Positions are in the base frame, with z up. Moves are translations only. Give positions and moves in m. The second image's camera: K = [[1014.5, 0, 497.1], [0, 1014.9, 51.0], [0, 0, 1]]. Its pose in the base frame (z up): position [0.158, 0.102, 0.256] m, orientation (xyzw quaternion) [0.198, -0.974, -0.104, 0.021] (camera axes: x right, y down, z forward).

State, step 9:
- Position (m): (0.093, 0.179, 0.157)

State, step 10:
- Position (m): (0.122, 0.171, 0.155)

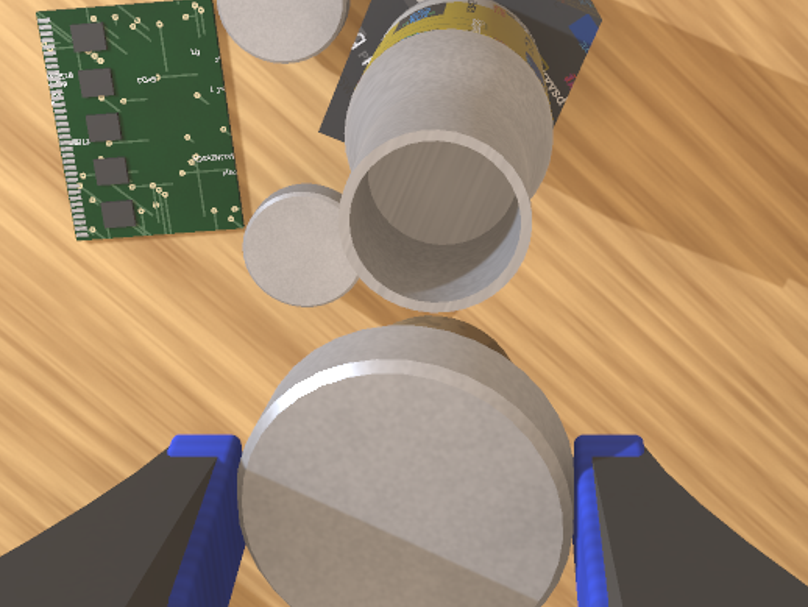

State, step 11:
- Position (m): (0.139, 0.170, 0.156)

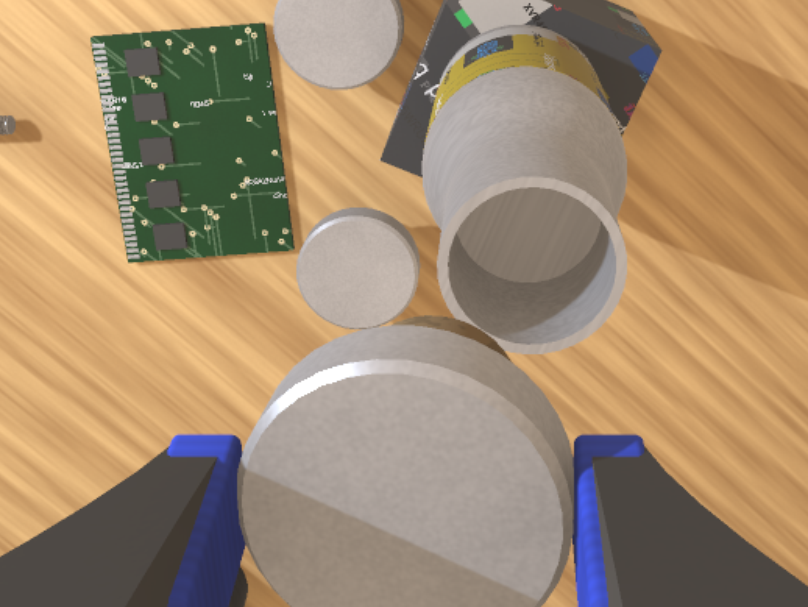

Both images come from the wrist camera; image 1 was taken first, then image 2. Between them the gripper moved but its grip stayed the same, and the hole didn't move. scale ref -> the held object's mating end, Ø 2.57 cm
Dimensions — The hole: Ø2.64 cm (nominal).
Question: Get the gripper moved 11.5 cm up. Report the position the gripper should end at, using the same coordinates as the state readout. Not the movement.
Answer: (0.139, 0.170, 0.271)
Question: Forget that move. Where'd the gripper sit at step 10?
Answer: (0.122, 0.171, 0.155)
